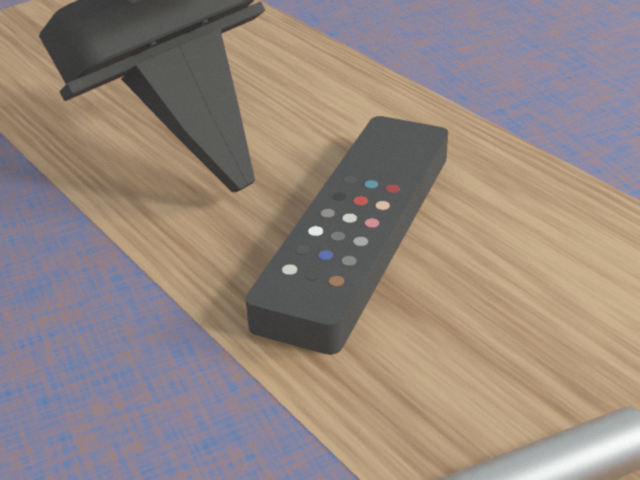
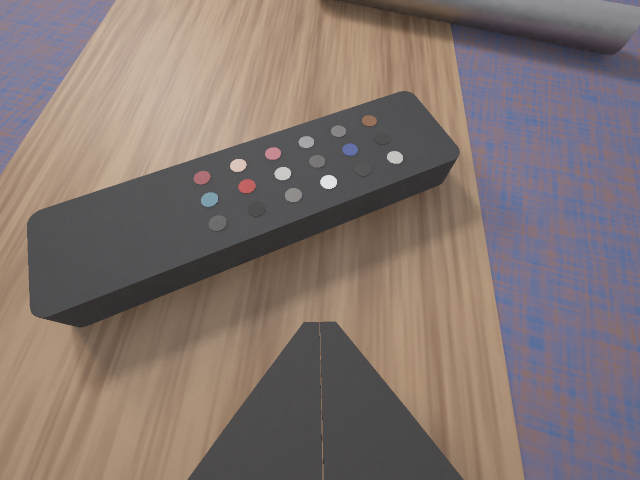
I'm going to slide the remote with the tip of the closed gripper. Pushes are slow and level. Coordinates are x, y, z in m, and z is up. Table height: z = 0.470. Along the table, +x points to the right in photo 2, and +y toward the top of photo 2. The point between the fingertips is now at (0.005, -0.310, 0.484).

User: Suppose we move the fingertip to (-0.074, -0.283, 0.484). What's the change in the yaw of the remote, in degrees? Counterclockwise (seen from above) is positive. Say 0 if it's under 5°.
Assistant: -10

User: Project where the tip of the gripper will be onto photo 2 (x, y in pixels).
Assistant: (115, 261)

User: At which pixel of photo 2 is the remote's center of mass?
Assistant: (260, 195)

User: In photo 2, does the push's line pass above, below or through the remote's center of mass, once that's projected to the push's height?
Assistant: Below it
